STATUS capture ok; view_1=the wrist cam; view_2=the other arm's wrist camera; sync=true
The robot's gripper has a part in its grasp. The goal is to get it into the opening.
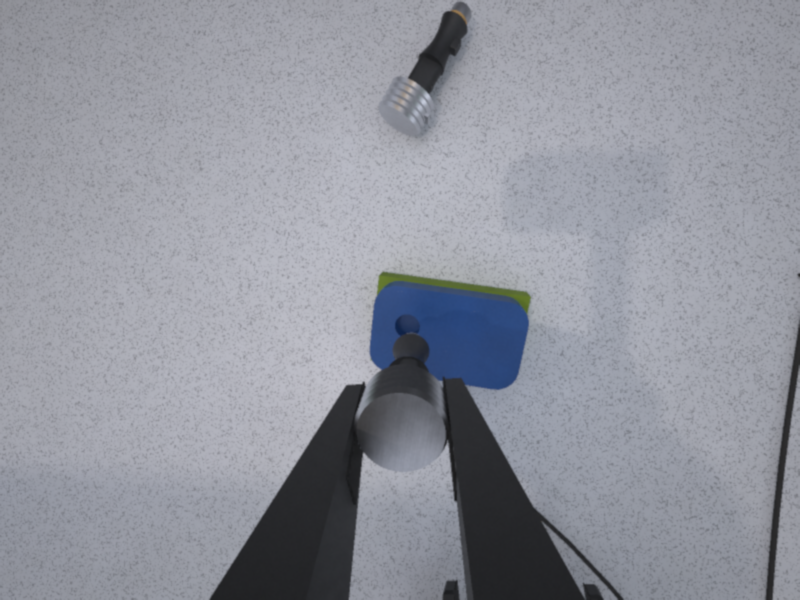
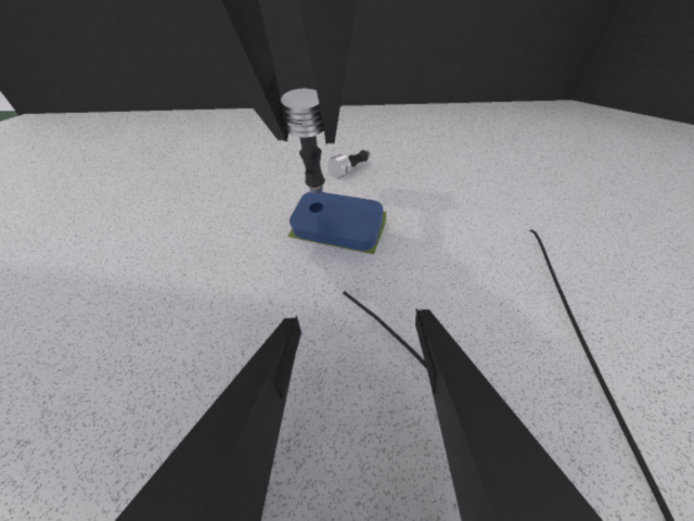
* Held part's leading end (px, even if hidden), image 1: (411, 344)
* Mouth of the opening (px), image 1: (407, 326)
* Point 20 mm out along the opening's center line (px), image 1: (401, 340)
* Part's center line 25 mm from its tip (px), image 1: (408, 367)
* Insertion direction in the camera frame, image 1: [0.14, -0.25, 0.96]
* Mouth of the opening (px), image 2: (316, 207)
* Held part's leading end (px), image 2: (316, 189)
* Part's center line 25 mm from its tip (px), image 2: (312, 162)
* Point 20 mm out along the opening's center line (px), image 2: (311, 189)
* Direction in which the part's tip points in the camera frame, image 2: [0.00, 0.55, 0.84]
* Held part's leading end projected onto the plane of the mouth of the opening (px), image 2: (321, 208)
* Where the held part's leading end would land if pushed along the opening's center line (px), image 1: (416, 328)
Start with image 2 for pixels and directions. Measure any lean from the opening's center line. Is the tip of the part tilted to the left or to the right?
The tip is tilted to the left.
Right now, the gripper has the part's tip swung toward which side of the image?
Left
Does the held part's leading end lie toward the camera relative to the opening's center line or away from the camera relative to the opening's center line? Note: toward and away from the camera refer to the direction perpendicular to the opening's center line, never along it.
Toward
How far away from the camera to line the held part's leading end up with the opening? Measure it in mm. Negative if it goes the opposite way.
+2.6
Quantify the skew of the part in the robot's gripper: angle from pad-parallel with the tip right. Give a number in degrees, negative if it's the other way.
+1
